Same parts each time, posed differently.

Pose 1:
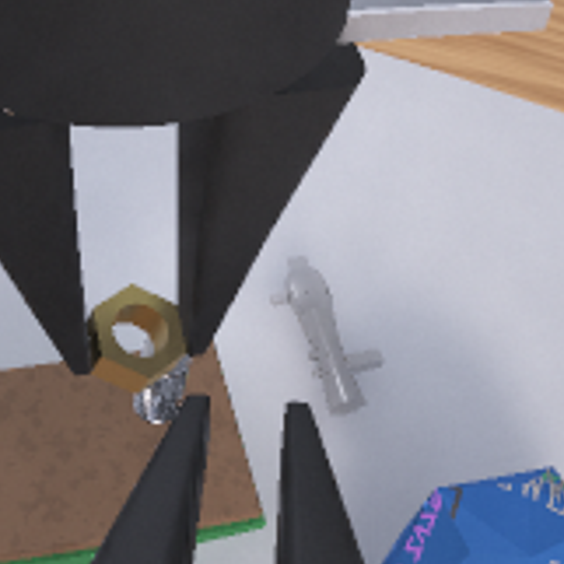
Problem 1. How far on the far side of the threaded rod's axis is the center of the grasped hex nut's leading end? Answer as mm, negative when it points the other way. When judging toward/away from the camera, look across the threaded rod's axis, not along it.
-2
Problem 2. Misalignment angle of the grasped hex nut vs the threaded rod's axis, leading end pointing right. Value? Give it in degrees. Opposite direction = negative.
-13
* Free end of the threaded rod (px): [165, 354]
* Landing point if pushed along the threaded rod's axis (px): [126, 357]
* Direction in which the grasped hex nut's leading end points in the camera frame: [-0.38, 0.47, 0.80]

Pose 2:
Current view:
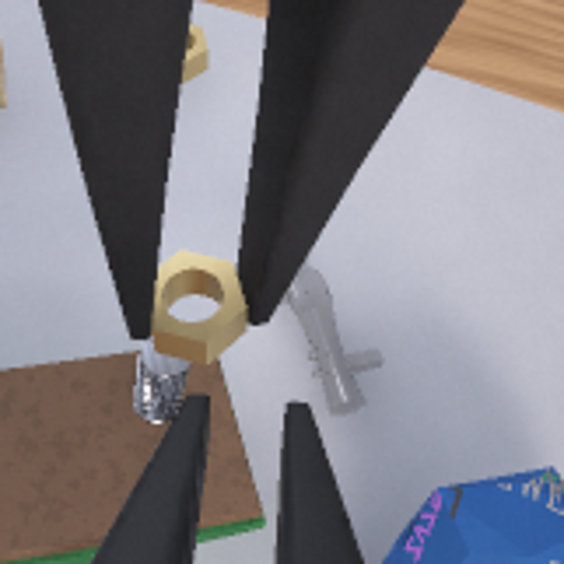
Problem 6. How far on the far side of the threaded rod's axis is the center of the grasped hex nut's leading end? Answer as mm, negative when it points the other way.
-2
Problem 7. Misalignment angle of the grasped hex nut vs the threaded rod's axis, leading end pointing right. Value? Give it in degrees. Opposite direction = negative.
9
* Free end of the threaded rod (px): [165, 354]
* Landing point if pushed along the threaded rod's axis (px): [185, 366]
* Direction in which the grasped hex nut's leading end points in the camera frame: [0.00, 0.54, 0.84]

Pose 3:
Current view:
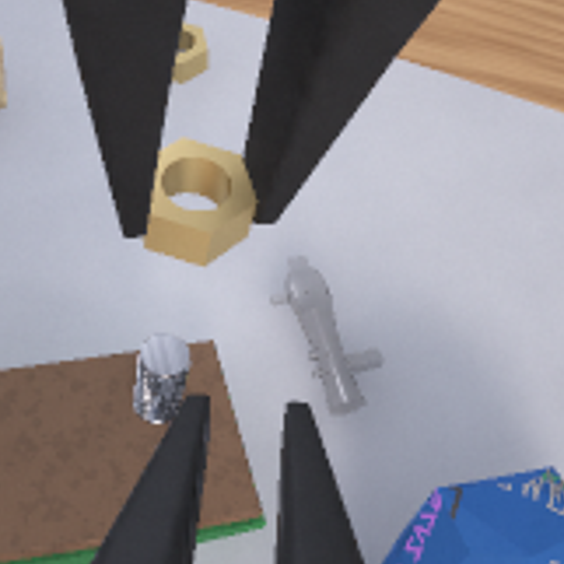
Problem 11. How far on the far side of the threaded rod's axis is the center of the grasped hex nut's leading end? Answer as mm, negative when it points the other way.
0
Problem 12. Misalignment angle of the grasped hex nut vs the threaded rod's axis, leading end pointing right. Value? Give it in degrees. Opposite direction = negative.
0
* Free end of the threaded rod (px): [165, 354]
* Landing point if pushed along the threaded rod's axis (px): [165, 354]
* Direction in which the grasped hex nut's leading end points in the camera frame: [-0.16, 0.57, 0.80]

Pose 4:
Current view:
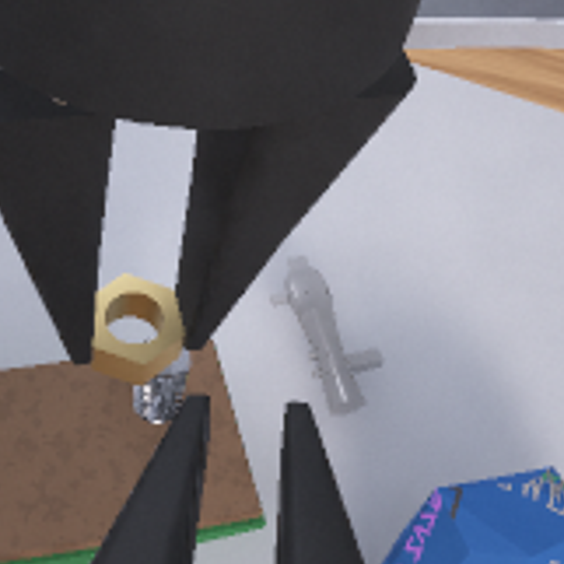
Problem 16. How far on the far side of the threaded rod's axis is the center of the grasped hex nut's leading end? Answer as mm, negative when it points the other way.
-4
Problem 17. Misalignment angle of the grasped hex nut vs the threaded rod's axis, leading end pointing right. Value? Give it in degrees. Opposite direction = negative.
-1
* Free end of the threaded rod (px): [165, 354]
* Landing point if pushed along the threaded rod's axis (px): [128, 363]
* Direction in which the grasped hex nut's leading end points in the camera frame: [-0.18, 0.55, 0.82]

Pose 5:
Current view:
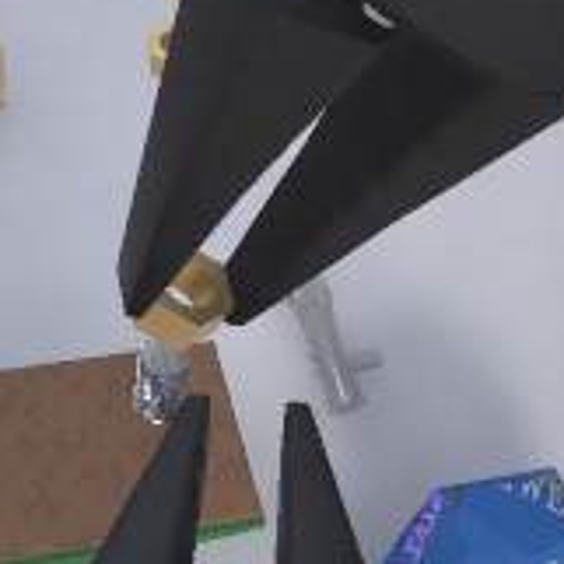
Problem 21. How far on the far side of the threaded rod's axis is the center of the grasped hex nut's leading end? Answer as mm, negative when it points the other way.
3
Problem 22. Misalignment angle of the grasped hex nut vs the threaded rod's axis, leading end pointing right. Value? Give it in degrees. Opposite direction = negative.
-17
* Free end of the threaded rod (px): [165, 354]
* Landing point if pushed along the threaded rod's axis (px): [163, 343]
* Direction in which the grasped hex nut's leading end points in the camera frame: [-0.45, 0.58, 0.67]

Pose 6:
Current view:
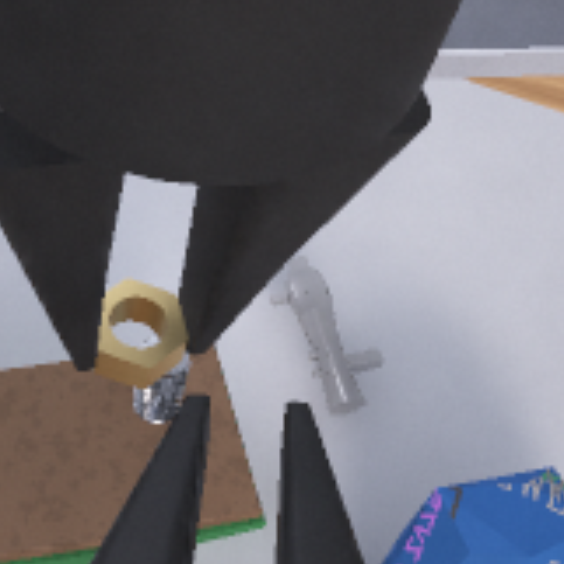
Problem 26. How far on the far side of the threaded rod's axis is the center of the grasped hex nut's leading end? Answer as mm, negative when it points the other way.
-4
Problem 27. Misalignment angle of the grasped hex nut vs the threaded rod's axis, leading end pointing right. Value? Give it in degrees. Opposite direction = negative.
-4
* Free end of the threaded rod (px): [165, 354]
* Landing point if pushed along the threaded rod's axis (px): [130, 364]
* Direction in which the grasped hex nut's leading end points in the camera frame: [-0.23, 0.56, 0.80]

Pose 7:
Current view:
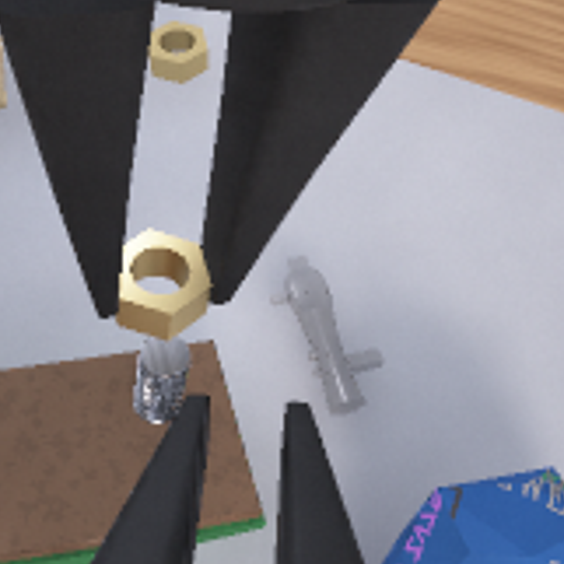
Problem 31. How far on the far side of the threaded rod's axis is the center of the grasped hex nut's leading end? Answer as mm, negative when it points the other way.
3
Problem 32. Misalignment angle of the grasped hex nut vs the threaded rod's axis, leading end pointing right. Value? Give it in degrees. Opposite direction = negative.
1
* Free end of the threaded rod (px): [165, 354]
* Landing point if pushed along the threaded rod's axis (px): [150, 339]
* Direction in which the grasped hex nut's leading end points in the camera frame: [-0.15, 0.61, 0.78]

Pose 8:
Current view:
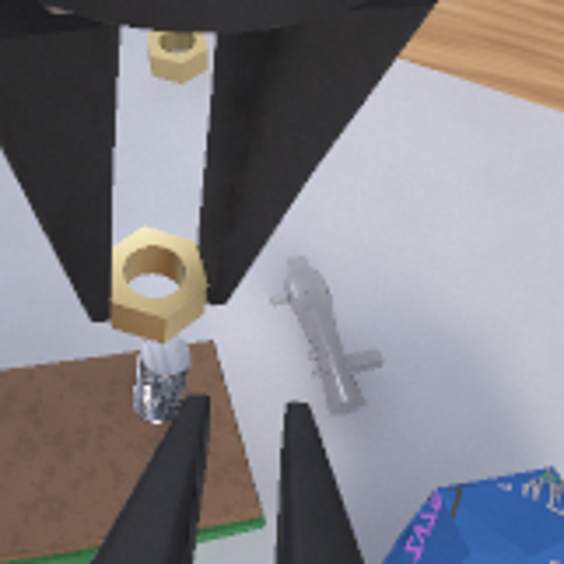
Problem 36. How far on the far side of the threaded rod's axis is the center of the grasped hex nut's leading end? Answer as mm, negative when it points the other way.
-1
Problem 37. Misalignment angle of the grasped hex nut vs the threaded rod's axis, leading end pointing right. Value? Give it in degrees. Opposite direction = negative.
2
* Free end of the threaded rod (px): [165, 354]
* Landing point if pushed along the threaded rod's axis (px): [145, 354]
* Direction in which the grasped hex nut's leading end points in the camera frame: [-0.11, 0.56, 0.82]
